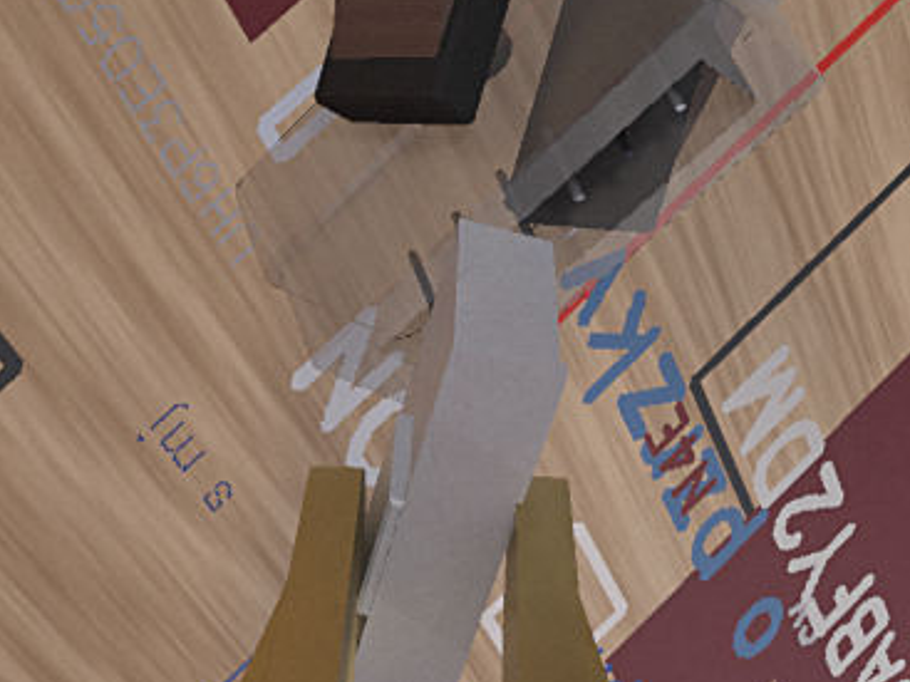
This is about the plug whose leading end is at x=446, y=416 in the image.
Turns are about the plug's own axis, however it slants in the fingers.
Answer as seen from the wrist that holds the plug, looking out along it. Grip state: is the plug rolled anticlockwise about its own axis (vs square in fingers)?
no
